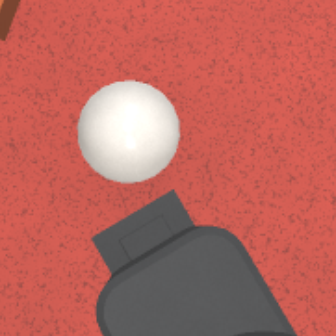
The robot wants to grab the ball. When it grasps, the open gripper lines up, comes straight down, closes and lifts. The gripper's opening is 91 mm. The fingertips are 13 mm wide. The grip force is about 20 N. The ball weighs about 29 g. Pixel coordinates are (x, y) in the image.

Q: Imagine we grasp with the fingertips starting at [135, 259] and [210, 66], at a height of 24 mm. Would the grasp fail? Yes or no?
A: Yes
